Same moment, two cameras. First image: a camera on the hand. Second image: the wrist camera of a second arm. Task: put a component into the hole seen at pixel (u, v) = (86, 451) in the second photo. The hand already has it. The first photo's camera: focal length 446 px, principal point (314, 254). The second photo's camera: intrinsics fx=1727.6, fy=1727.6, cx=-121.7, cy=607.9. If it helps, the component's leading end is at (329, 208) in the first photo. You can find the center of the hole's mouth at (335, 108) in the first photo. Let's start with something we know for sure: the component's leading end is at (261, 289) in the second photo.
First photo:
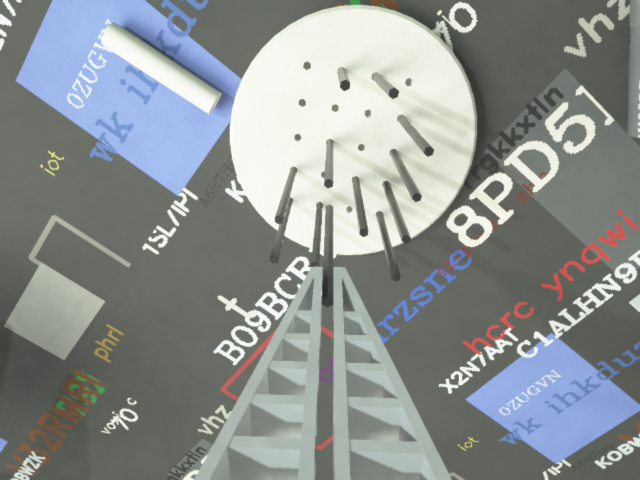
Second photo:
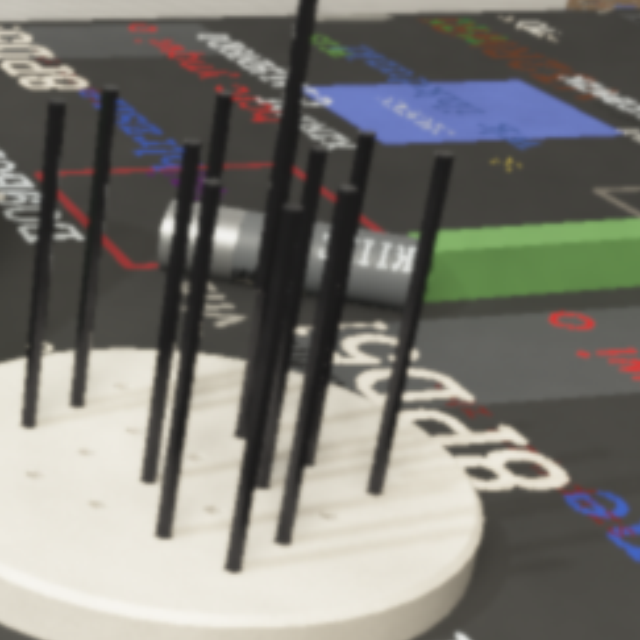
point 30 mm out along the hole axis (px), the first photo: (335, 119)
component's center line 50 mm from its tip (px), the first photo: (328, 267)
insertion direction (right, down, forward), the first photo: [0.04, -0.43, 0.90]
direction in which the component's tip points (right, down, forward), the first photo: [0.04, -0.43, 0.90]
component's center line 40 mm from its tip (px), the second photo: (299, 52)
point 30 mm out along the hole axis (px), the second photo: (102, 306)
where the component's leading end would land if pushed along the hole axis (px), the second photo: (226, 507)
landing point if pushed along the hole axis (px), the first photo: (329, 177)
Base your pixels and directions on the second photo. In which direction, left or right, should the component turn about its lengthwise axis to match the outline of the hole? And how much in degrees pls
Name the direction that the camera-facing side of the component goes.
Hard to tell from this view: probably between 32° left and 2° left. A closer look or another angle would help.
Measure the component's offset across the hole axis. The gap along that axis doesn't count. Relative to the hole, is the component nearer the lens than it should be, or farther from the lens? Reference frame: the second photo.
Nearer
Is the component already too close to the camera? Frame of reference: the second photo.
Yes
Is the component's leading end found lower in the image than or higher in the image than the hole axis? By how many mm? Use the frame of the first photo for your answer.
lower, 31.7 mm
